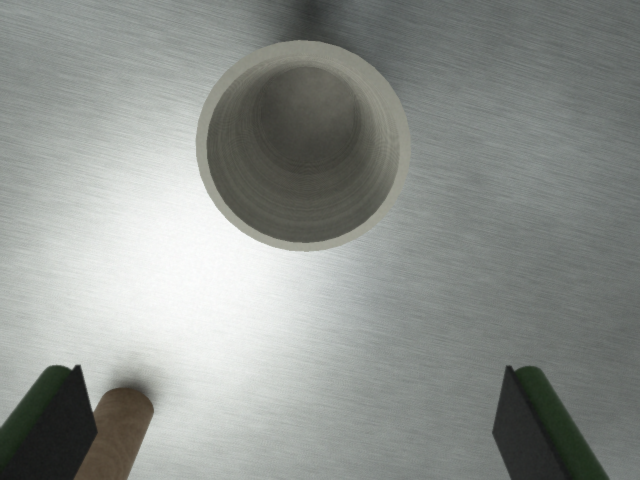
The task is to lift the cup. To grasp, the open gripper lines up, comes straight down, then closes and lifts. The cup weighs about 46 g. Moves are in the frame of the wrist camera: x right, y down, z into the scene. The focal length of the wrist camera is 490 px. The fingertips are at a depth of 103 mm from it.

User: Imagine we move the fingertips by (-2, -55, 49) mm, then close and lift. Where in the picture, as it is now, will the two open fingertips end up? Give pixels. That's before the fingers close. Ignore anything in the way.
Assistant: (158, 171) and (435, 173)

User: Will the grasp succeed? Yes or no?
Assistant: No
